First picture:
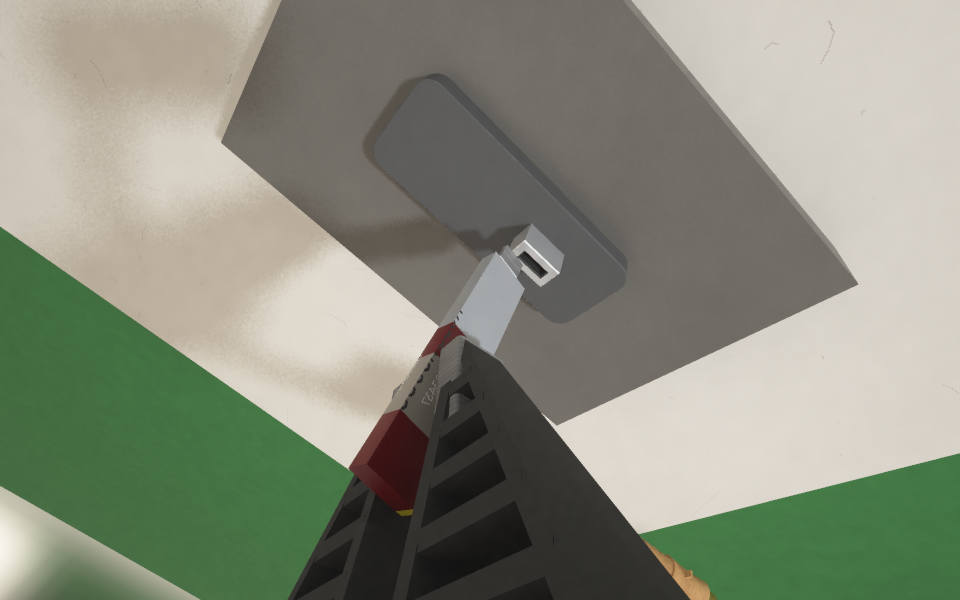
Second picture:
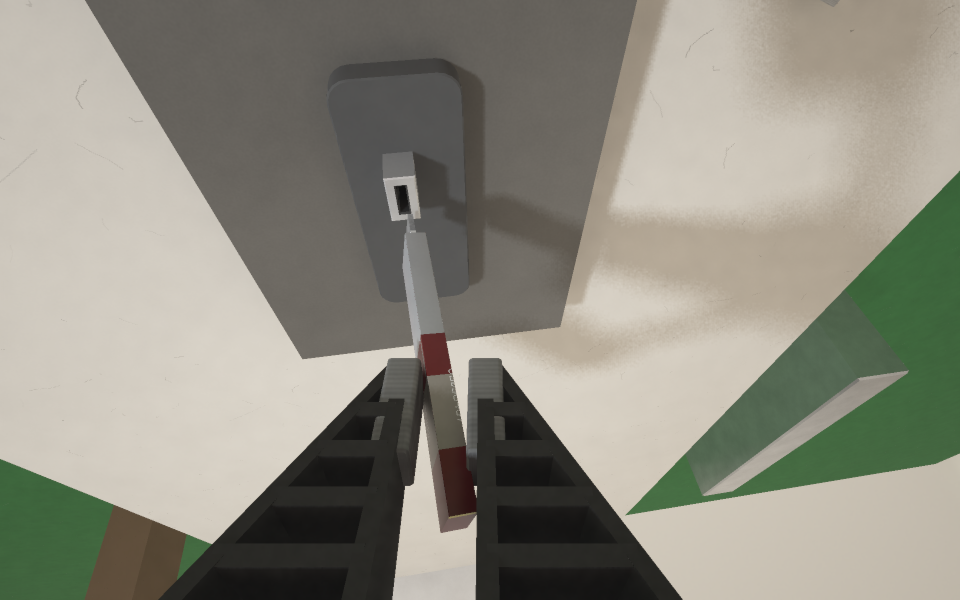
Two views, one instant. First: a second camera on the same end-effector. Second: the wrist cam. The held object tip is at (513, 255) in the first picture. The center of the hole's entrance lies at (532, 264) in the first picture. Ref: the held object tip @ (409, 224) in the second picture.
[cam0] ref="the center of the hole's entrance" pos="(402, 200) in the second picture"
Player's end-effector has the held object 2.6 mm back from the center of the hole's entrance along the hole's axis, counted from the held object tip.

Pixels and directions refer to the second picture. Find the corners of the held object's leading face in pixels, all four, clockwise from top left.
(407, 213), (412, 213), (410, 233), (406, 233)

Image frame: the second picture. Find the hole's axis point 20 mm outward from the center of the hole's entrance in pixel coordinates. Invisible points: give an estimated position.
(406, 248)

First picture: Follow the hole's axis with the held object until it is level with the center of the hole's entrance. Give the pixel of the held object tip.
(515, 251)

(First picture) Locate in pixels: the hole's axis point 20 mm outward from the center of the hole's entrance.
(520, 300)

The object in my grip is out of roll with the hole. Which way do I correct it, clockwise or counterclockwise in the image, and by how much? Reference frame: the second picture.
Counterclockwise, by 10°.

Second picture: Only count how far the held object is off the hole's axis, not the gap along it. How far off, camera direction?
7 mm too far from the camera.

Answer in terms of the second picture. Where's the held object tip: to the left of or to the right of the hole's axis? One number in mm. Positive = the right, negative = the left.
+1

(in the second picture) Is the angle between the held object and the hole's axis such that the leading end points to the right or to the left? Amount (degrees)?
left, 4 degrees

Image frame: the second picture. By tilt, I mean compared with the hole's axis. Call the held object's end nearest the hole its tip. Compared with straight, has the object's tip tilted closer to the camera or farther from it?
Closer to the camera.

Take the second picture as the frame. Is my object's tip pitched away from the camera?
No.

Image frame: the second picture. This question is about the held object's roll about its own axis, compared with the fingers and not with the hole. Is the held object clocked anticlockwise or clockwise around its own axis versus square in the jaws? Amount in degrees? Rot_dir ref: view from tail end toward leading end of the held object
clockwise, 10 degrees

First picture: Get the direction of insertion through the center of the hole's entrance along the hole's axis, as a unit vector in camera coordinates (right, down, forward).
[0.27, -0.58, 0.77]

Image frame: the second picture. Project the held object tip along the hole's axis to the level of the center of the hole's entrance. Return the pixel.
(408, 218)

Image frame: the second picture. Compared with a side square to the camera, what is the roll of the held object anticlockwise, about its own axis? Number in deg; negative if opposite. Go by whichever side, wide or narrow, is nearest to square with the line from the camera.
-10
